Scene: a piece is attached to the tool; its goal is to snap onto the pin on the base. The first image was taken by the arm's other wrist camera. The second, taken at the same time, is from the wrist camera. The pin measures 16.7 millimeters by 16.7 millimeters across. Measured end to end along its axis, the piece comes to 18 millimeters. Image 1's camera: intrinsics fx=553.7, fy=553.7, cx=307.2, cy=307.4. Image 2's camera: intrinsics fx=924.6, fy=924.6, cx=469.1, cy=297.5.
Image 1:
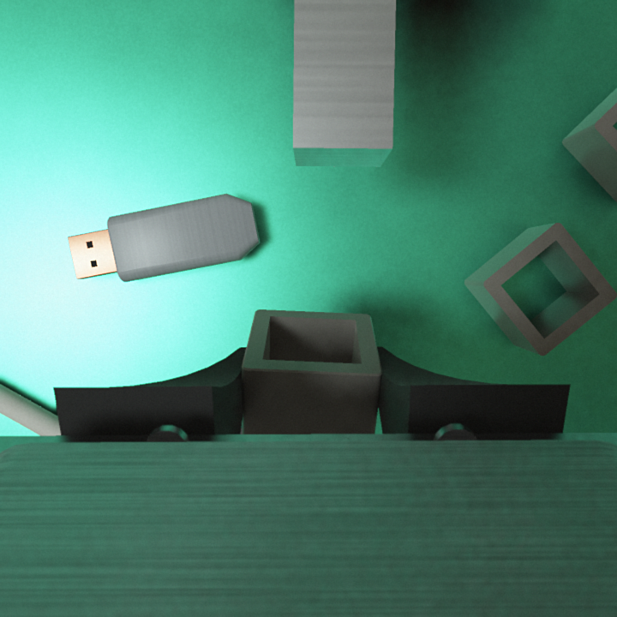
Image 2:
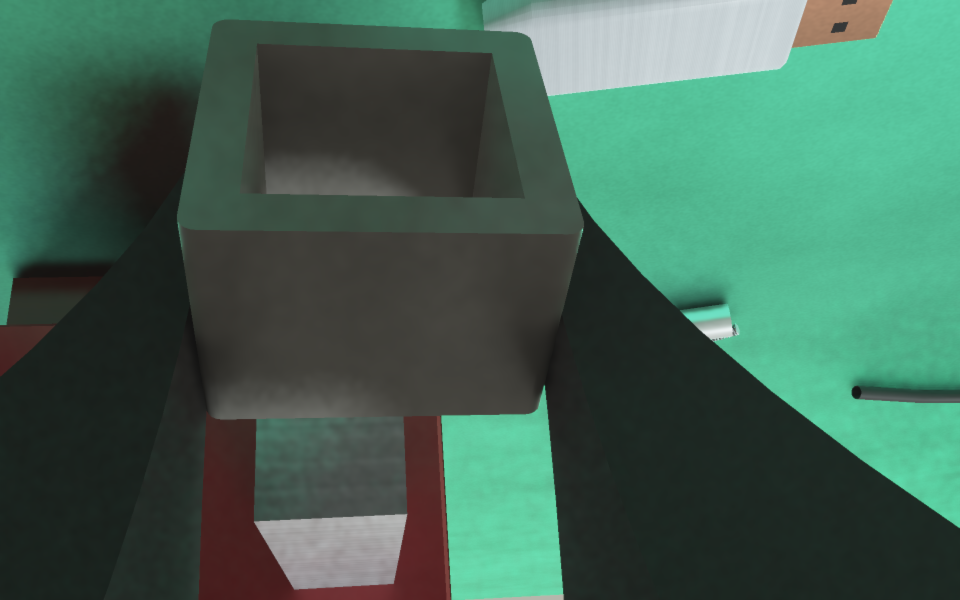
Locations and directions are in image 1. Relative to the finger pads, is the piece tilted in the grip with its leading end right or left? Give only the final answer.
right
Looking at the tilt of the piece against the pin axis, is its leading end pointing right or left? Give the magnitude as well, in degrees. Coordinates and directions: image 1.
right, 2°
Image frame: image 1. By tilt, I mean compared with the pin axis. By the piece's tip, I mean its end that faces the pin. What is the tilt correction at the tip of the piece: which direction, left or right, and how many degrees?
Left, 2°
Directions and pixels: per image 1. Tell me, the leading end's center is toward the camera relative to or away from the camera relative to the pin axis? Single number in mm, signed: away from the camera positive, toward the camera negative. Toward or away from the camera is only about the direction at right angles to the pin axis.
+2.7
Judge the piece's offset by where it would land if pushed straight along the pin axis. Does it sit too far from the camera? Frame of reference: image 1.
Yes.
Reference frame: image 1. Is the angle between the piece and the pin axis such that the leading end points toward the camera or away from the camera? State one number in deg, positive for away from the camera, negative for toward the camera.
-21
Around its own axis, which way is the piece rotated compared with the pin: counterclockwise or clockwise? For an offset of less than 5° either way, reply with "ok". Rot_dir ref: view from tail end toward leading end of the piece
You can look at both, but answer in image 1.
ok
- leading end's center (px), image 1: (312, 338)
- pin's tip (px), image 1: (340, 158)
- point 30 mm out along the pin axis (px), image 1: (337, 321)
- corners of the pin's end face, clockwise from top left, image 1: (292, 147), (392, 148), (380, 166), (295, 166)
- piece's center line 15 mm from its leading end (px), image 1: (309, 403)
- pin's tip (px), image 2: (330, 443)
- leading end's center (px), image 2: (372, 300)
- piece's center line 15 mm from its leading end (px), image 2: (379, 152)
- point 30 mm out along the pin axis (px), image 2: (317, 349)
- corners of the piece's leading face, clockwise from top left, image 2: (231, 203), (500, 207), (541, 416), (204, 422)
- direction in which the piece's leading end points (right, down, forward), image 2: [-0.10, 0.71, 0.70]
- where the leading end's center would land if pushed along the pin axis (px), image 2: (371, 418)
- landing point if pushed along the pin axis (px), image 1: (314, 160)
